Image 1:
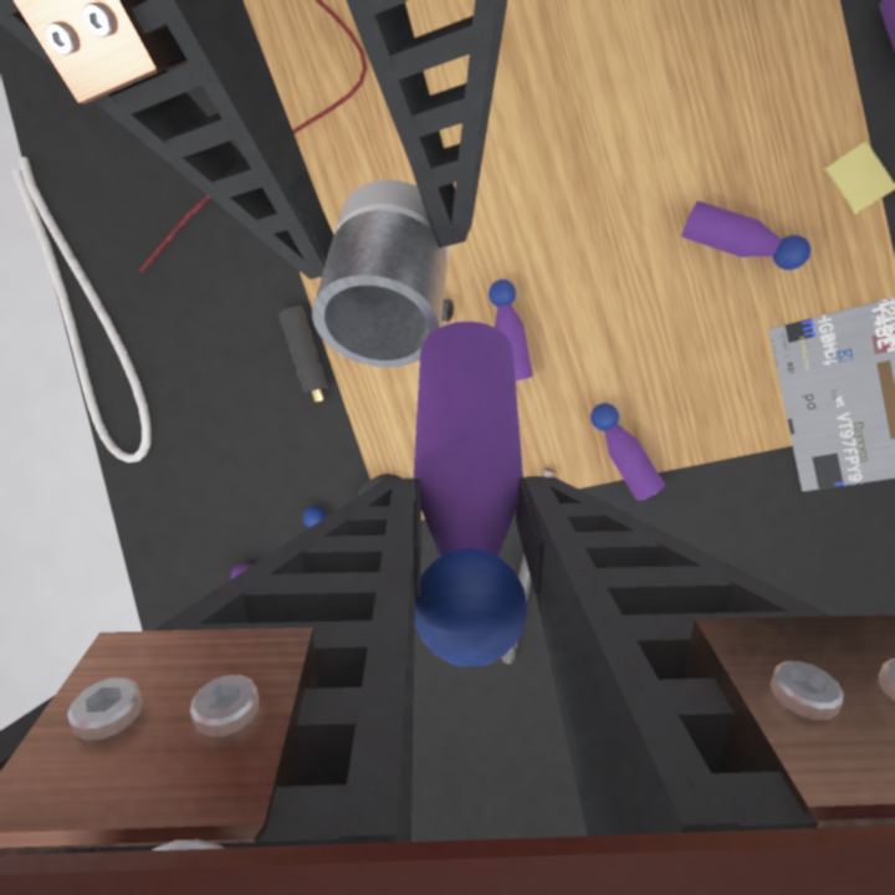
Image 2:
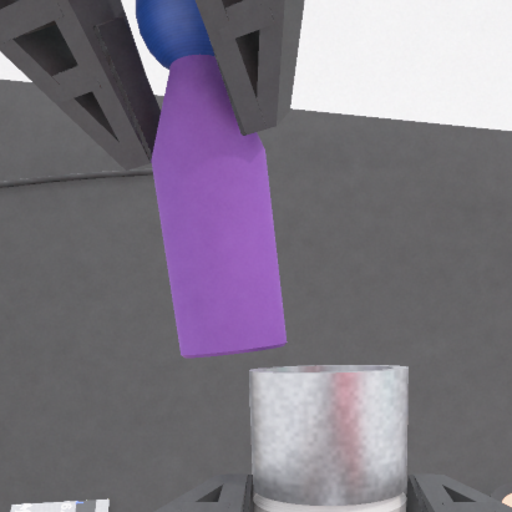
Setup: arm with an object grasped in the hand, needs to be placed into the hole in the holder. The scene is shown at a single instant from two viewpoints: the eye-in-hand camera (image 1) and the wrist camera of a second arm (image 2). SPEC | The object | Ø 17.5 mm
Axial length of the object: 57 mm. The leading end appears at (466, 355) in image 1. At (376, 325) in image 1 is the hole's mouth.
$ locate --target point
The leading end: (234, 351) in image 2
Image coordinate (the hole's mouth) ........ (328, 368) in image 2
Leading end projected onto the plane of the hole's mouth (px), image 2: (235, 367)

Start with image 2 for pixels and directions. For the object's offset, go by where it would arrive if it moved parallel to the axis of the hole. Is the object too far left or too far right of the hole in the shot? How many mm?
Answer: Left, 14.6 mm

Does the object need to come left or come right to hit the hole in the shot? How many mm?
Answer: Right, 14.6 mm
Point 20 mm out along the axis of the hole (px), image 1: (358, 411)
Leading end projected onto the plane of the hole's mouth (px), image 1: (467, 344)
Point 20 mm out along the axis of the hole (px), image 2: (326, 228)

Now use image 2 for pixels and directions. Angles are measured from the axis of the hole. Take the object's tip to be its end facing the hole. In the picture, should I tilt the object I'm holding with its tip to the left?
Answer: Yes
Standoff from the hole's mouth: 2.7 mm
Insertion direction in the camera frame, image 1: [0.08, -0.83, 0.54]

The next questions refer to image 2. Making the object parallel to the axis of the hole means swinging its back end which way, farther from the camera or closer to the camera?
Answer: Farther

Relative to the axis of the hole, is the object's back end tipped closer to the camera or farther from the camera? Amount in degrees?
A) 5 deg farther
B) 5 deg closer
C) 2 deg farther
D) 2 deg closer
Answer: D
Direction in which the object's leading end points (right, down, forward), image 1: [0.01, -0.80, 0.60]

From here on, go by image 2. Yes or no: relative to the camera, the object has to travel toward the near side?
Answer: Yes

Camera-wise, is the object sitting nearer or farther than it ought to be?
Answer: farther
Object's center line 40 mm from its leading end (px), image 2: (199, 83)

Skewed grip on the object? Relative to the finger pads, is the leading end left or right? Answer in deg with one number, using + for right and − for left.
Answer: -2
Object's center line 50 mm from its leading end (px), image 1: (469, 612)

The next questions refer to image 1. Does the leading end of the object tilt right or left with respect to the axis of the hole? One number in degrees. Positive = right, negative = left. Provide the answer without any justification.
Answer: -4

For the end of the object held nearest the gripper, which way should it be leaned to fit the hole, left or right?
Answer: left
